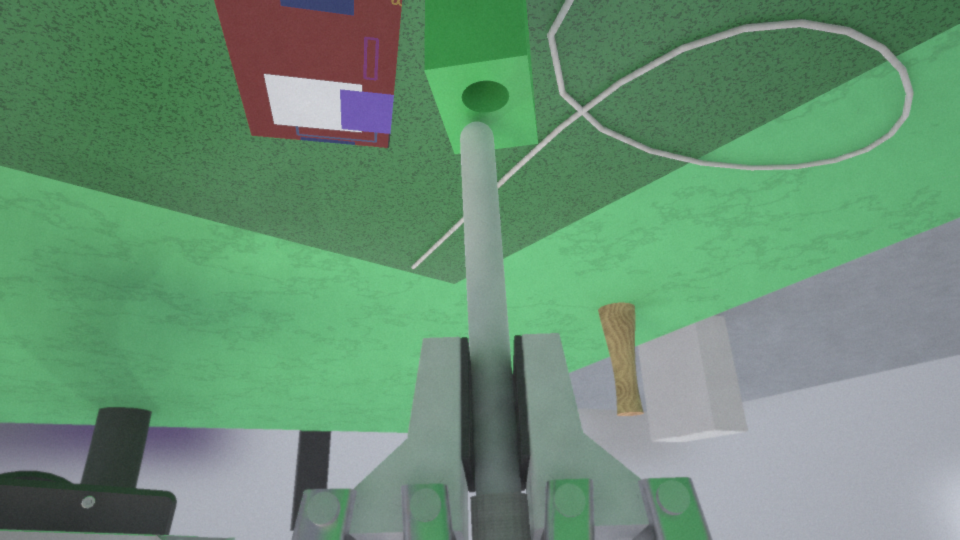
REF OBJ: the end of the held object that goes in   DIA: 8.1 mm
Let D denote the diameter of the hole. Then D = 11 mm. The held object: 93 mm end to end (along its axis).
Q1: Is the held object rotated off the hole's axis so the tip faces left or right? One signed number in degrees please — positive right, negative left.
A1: -1
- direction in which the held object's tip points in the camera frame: [-0.05, -0.89, 0.45]
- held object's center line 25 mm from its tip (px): (481, 213)
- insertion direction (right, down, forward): [-0.03, -0.92, 0.39]
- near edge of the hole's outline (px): (485, 80)

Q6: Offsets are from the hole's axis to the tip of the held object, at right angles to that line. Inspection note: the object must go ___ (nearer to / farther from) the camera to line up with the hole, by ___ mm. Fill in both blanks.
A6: Nearer to, 8 mm

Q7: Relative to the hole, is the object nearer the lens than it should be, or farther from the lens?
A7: Farther

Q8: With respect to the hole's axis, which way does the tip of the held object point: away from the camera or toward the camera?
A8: away
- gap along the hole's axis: 2 mm
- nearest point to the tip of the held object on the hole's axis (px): (485, 102)

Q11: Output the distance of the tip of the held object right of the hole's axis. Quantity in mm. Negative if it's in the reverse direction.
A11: -2

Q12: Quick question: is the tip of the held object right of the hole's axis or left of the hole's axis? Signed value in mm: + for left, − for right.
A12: 2
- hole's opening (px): (485, 97)
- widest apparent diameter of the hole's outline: 48 px
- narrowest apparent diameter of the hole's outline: 32 px
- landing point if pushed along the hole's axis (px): (476, 120)
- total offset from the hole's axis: 9 mm
